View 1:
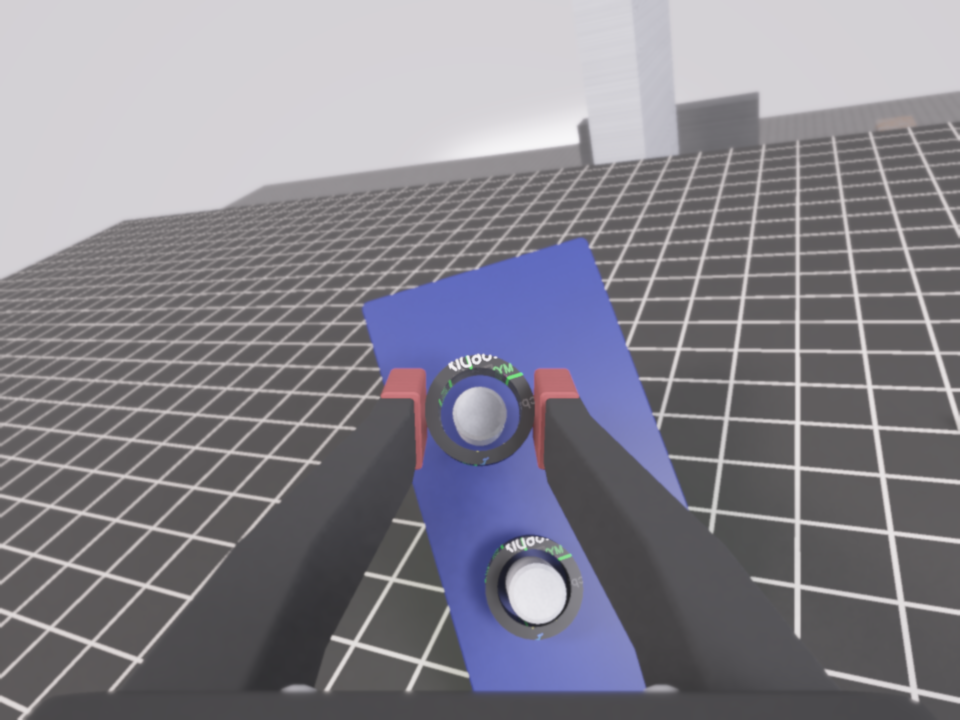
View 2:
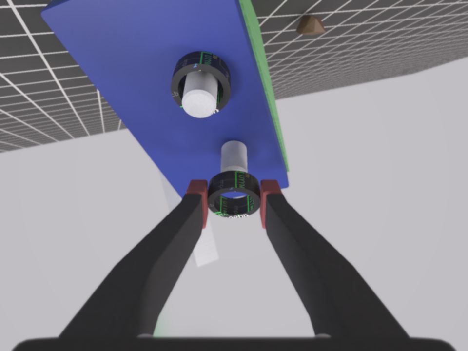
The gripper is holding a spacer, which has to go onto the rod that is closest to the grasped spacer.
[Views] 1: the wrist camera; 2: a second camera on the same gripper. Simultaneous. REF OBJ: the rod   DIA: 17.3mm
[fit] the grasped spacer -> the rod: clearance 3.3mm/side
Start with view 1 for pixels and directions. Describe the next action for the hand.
It's lined up and straight, so slide it straight on.
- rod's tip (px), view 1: (479,413)
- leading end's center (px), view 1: (480,414)
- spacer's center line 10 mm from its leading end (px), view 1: (479,409)
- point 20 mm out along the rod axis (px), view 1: (479,404)
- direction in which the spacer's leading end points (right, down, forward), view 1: [0.00, 0.21, 0.98]
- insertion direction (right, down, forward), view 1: [0.00, 0.21, 0.98]
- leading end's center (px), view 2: (233,186)
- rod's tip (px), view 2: (234,176)
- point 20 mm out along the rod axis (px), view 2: (234,201)
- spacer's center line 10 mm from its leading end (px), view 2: (234,200)
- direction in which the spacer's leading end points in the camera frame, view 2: [0.00, -0.76, 0.64]
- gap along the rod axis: 10 mm
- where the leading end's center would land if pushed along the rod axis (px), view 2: (233,174)
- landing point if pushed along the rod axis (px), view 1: (480,417)
